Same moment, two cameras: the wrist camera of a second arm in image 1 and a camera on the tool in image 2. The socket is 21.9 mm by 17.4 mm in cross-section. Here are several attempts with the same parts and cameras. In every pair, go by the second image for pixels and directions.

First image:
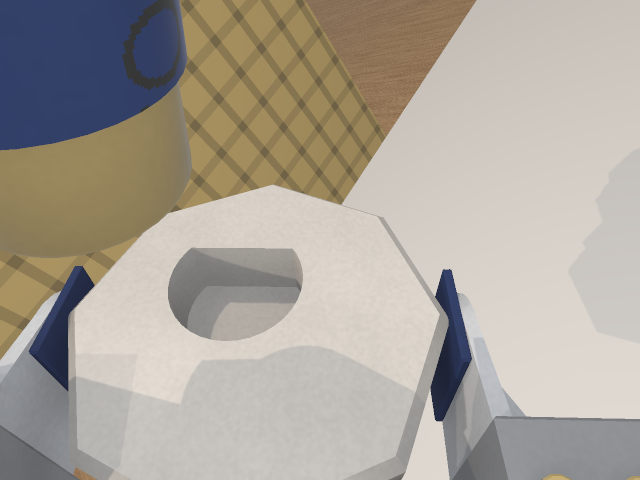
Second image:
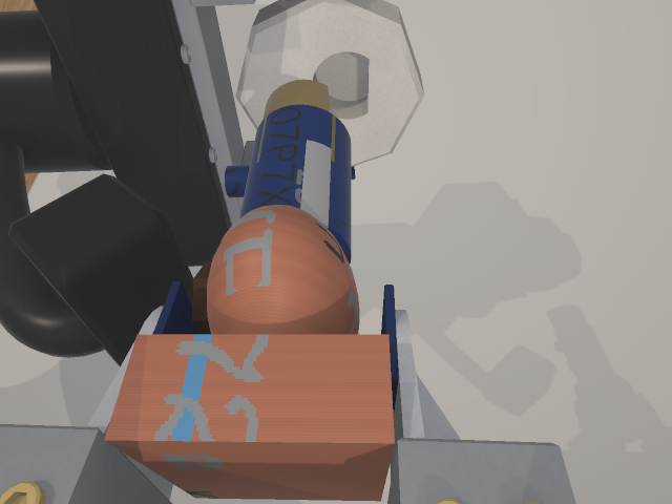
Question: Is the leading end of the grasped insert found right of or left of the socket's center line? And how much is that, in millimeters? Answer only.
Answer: left, 10 mm

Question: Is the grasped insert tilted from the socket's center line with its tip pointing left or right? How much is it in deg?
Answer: left, 2°

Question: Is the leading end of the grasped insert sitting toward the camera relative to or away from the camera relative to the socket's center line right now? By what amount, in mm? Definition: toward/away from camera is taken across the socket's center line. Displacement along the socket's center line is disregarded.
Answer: toward, 7 mm

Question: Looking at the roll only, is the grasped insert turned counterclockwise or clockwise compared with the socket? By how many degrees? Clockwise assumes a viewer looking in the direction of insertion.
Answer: 0°

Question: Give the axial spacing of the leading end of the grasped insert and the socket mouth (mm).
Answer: 31 mm

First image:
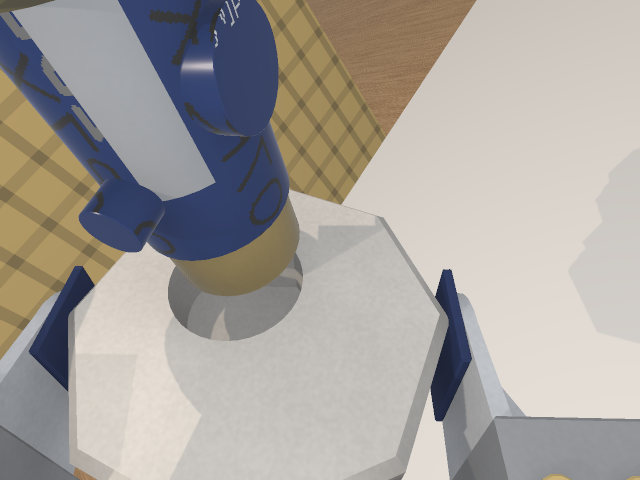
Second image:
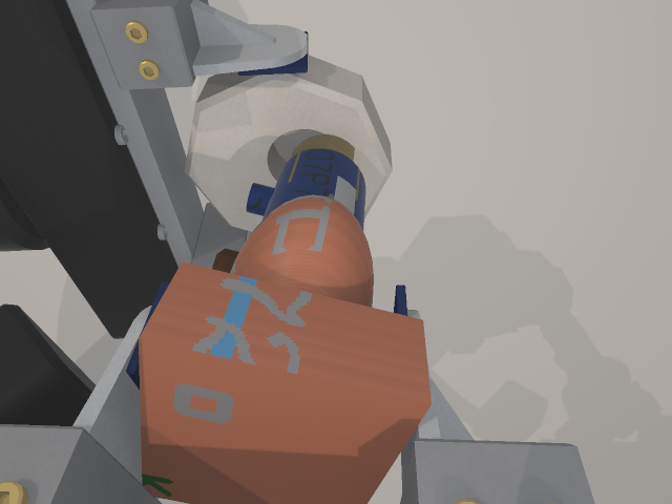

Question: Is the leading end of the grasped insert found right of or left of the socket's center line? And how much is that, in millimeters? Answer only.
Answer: right, 6 mm

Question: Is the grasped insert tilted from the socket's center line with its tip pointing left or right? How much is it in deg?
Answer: right, 4°

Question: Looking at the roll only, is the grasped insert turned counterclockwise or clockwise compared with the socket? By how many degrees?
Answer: clockwise, 15°

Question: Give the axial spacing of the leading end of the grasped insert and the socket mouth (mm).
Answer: 2 mm

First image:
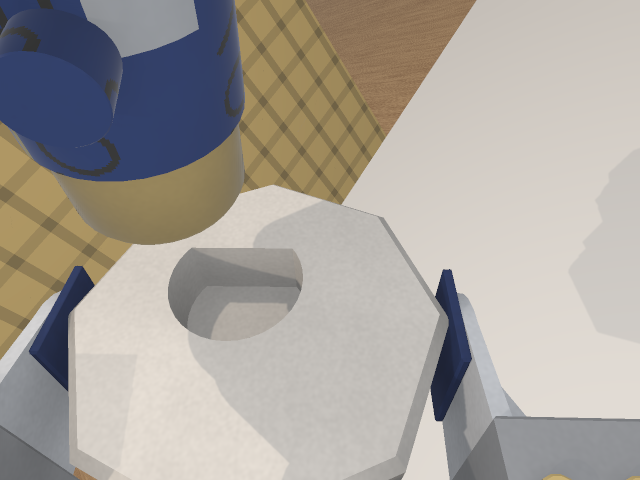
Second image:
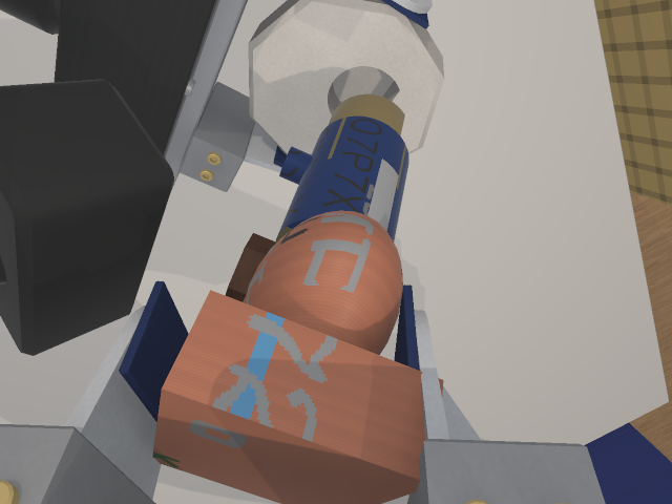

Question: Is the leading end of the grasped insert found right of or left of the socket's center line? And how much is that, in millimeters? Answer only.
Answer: right, 3 mm

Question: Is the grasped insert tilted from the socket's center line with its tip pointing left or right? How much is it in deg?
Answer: right, 5°

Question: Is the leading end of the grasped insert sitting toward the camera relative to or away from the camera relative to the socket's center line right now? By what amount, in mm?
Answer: toward, 5 mm

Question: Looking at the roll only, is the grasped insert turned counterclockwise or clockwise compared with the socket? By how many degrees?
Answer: counterclockwise, 9°

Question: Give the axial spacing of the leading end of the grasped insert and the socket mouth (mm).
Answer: 21 mm

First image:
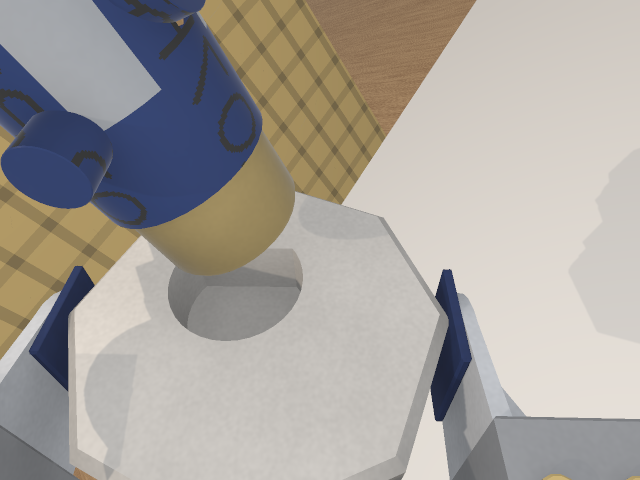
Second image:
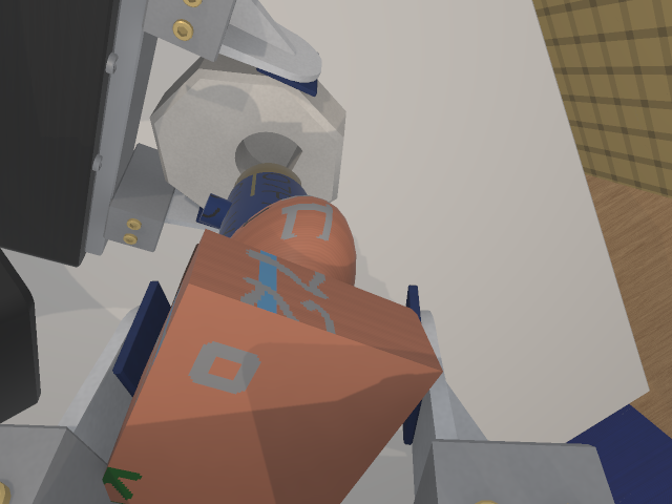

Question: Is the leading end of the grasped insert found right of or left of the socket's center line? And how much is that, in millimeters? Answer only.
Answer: right, 2 mm

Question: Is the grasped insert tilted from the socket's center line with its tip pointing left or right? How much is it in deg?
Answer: left, 4°

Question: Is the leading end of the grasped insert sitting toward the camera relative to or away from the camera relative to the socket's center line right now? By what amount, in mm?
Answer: away, 2 mm

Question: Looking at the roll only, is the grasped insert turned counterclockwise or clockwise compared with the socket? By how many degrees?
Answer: clockwise, 1°

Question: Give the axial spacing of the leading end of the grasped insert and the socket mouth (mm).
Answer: 12 mm

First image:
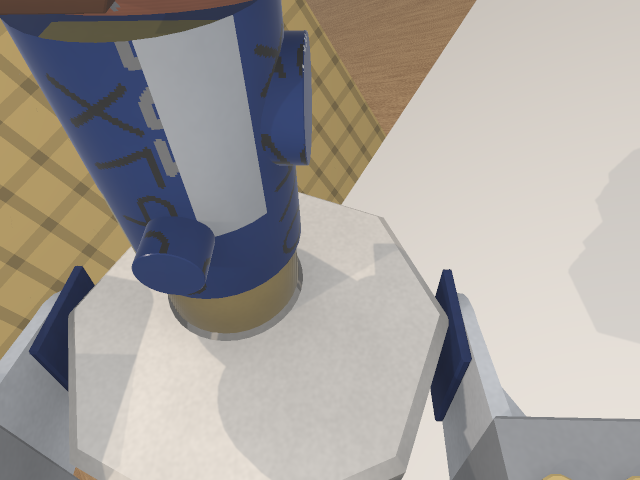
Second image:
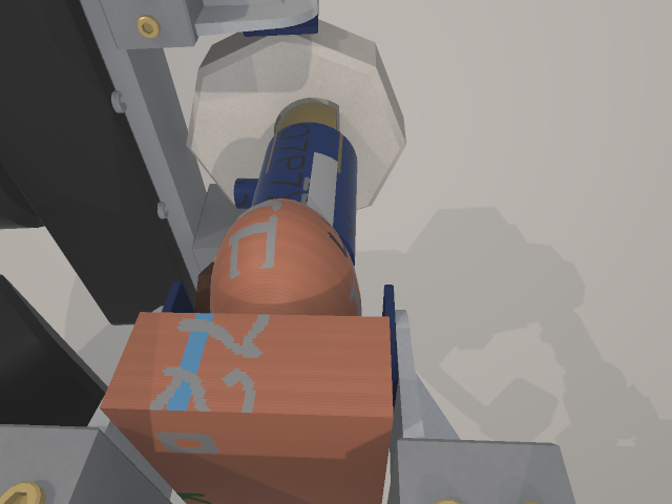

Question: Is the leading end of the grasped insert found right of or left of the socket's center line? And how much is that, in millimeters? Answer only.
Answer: 0 mm

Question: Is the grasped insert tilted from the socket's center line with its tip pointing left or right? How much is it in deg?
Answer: 0°

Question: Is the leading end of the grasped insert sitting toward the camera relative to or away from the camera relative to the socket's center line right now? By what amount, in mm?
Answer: 0 mm

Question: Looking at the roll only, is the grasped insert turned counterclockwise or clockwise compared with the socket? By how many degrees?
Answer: 0°

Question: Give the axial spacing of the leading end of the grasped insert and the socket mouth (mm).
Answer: 0 mm

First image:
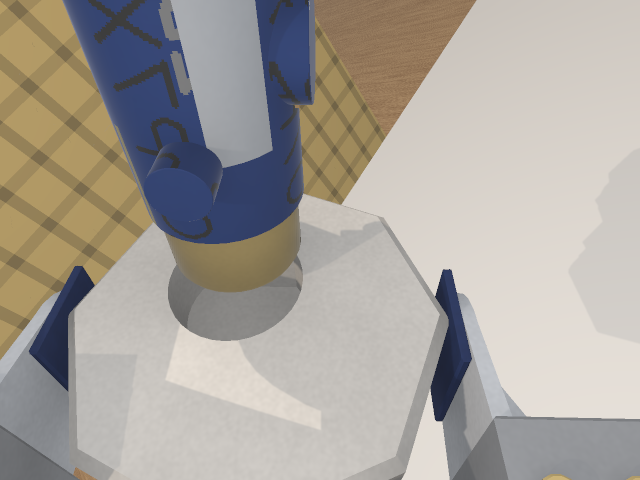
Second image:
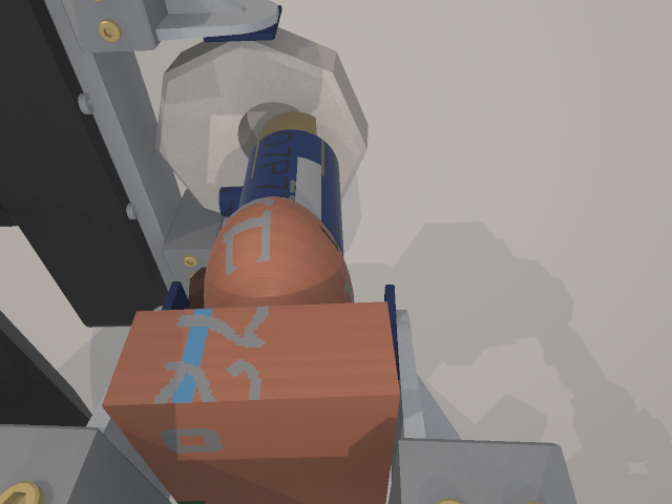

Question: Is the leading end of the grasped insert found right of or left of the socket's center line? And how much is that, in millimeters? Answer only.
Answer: right, 5 mm

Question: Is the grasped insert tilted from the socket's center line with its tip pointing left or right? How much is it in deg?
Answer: left, 5°

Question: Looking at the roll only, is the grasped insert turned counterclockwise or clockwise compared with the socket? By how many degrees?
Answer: 0°

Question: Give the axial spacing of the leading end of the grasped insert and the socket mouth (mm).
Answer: 2 mm
